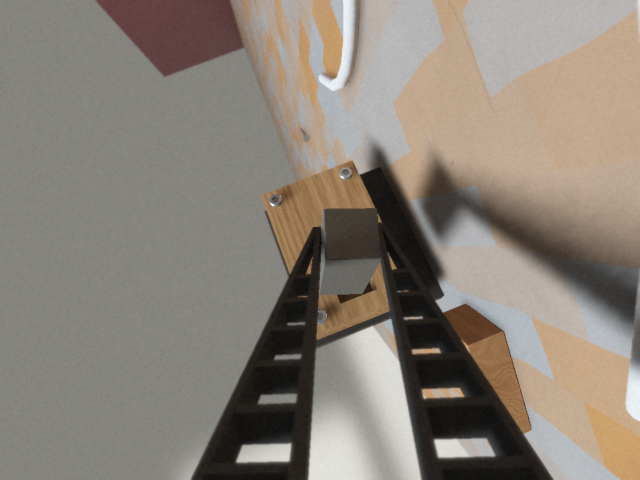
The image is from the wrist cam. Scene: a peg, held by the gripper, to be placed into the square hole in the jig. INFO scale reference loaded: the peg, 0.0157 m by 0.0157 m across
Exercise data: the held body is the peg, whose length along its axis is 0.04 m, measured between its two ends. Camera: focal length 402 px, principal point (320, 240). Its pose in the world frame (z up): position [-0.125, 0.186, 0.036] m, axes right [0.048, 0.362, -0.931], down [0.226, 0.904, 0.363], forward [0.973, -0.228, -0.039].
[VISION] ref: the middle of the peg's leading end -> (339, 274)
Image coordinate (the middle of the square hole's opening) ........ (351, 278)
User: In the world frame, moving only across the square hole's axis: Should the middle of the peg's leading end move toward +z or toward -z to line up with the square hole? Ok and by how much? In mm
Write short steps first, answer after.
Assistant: Move to the right ≈ 4.1 mm, along [-0.04, 0.35, -0.93]
Move toward the bottom of the picture ≈ -1.9 mm, along [-0.11, 0.93, 0.36]
z: 4.1 × -0.93 + -1.9 × 0.36 = -4.5 mm
=> -z, 4.5 mm
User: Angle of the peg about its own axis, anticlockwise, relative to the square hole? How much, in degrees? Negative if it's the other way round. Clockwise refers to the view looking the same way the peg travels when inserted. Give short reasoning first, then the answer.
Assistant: Across its leading end, its midline runs from (318, 274) to (360, 273)
Matched to the square hole, that would run from (320, 281) to (359, 267)
So it's rolled about 19° clockwise
=> -19
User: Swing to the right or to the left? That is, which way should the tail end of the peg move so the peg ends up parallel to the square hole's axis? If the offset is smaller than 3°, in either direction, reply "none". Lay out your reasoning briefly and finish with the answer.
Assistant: Leading end at (339, 274)
30 mm back along its center line: (348, 245)
If it were straight, that would be at (335, 249)
The difference has a component of 12.8 px to the right
At about 3.29 px/mm, that's 12.8 / 3.29 = 3.9 mm
Its tail end leans asin(3.9 / 30) = 7° that way, so its leading end points to the left
=> left
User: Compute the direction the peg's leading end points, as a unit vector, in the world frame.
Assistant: [0.98, 0.11, 0.14]
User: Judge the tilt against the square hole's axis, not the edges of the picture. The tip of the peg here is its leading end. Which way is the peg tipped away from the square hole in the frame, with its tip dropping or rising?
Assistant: dropping
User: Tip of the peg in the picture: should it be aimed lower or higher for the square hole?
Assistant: higher
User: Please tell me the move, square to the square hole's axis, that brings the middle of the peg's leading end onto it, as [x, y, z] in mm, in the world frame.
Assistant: [0.0, -0.3, -4.5]
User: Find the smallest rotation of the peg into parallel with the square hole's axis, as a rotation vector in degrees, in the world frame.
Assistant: [-1, 8, 0]
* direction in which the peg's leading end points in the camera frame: [-0.04, 0.37, 0.93]
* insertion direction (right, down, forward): [0.09, 0.33, 0.94]
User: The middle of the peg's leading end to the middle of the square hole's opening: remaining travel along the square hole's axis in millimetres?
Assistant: Can't tell exactly when looking along the axis: roughly 12 to 30 mm. A side view would settle it.
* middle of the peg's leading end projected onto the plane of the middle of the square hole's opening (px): (341, 283)
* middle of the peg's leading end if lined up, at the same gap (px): (350, 268)
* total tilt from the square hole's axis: 8°
